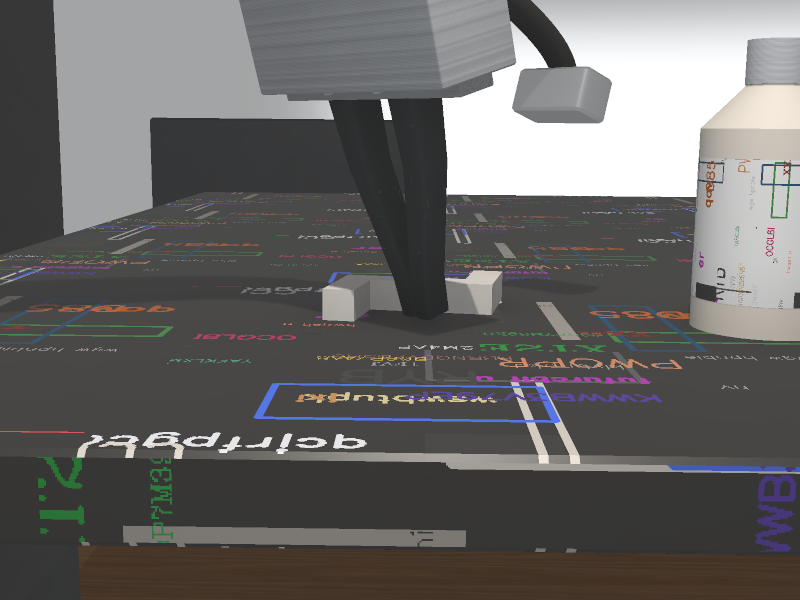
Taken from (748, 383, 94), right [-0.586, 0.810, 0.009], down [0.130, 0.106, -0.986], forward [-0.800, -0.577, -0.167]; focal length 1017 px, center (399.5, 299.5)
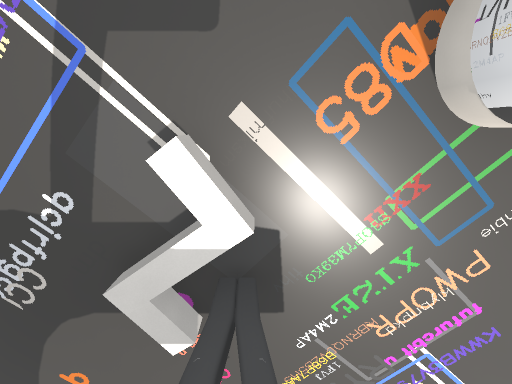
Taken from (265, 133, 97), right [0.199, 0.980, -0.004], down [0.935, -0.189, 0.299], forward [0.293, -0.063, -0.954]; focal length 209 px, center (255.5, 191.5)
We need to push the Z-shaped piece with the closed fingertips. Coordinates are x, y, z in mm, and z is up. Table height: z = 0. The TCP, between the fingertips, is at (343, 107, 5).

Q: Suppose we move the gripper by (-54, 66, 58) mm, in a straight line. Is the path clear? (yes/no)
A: yes
